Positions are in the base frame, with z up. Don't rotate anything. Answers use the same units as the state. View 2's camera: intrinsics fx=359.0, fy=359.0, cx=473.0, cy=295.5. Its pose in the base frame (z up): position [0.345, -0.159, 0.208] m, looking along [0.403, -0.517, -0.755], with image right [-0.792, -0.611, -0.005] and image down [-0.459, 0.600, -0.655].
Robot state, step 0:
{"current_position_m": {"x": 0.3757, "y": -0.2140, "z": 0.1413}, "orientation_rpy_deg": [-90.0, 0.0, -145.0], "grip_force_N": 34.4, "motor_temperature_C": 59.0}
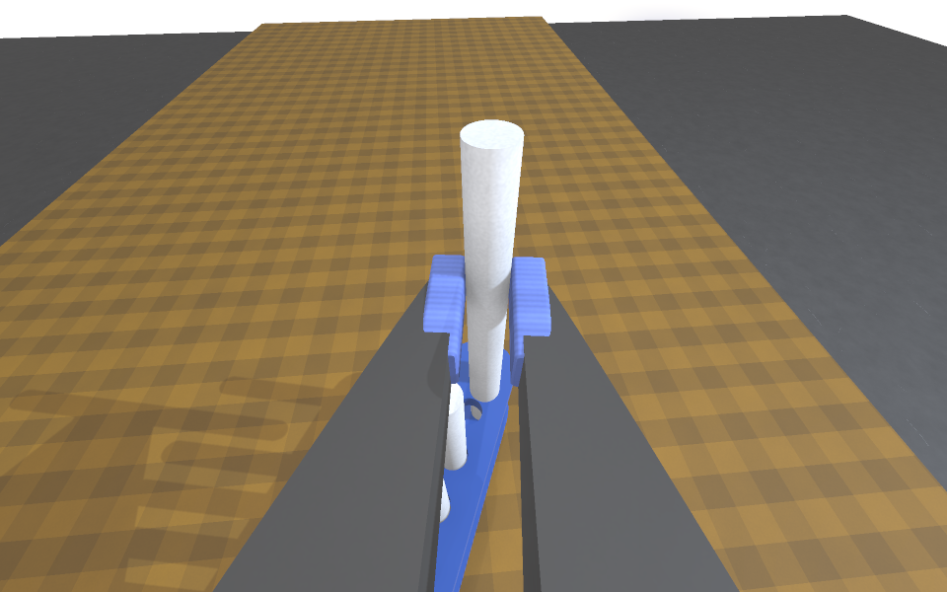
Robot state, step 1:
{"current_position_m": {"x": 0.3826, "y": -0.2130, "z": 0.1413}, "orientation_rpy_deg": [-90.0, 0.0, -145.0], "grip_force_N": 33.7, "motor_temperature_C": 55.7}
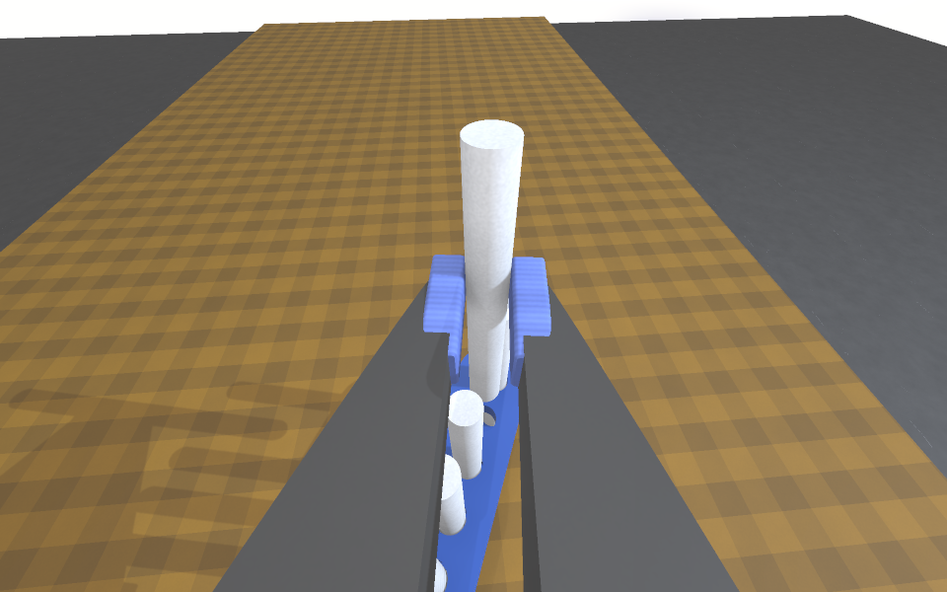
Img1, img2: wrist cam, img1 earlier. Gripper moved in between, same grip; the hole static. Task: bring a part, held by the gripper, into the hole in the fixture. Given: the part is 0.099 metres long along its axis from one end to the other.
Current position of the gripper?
{"x": 0.3826, "y": -0.2130, "z": 0.1413}
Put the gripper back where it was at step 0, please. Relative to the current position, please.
{"x": -0.0069, "y": -0.0010, "z": 0.0000}
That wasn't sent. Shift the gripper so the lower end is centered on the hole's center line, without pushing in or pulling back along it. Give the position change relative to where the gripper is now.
{"x": 0.0004, "y": 0.0002, "z": 0.0000}
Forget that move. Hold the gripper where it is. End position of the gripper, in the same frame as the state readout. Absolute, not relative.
{"x": 0.3826, "y": -0.2130, "z": 0.1413}
